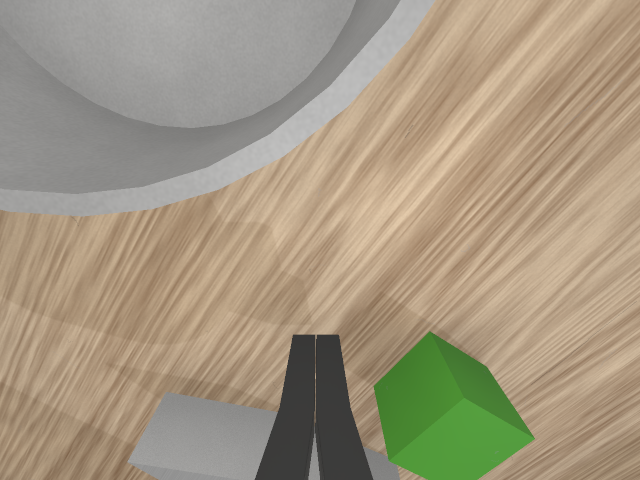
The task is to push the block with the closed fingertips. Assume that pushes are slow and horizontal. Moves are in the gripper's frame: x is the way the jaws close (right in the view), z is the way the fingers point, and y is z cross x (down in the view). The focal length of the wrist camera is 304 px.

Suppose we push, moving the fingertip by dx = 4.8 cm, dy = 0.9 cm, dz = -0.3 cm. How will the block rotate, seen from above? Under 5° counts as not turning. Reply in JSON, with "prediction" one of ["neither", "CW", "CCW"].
{"prediction": "CW"}

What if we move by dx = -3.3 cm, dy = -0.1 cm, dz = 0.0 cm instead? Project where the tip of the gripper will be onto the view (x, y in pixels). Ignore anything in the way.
[218, 347]

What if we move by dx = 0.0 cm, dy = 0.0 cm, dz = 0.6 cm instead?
[315, 335]

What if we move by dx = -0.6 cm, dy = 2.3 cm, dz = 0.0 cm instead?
[299, 382]
